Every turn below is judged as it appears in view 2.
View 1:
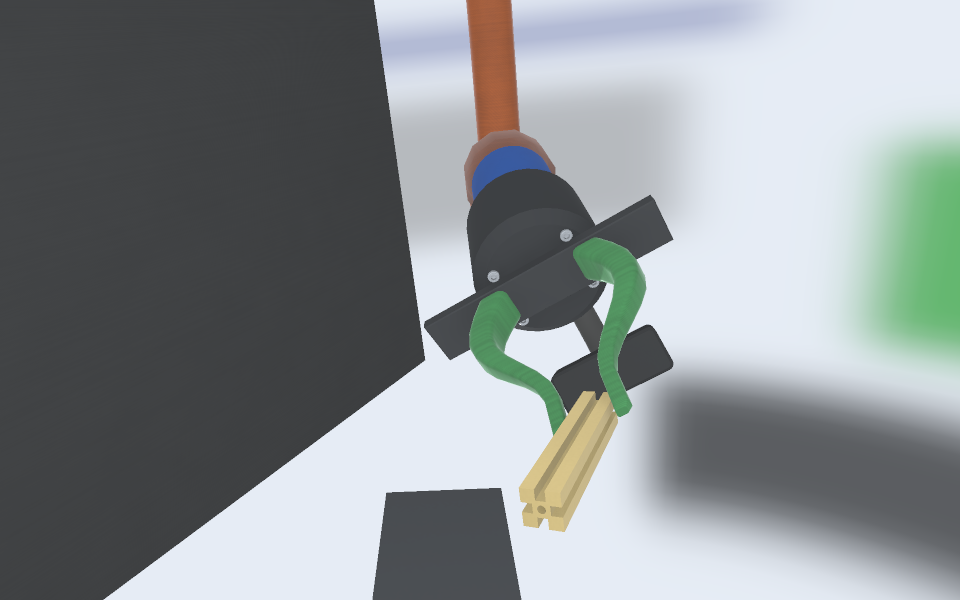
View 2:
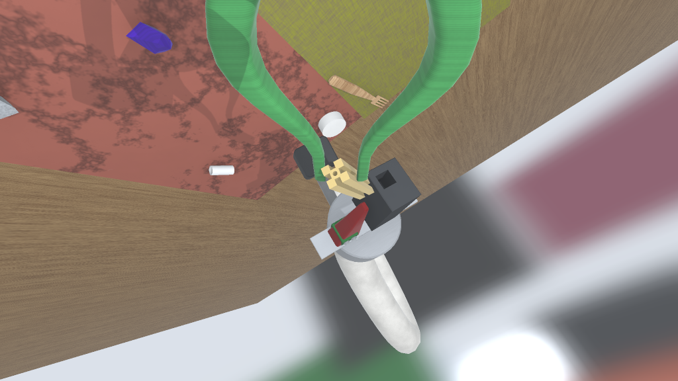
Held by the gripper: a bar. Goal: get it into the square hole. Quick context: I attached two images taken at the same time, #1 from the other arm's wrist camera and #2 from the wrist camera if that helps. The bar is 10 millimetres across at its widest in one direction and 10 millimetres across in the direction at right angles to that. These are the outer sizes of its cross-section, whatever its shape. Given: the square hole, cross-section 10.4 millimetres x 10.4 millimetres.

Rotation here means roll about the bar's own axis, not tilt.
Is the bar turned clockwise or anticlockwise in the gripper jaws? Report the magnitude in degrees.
anticlockwise, 24 deg
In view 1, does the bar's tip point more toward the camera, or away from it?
toward
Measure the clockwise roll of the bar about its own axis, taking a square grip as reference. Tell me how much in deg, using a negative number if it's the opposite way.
-24
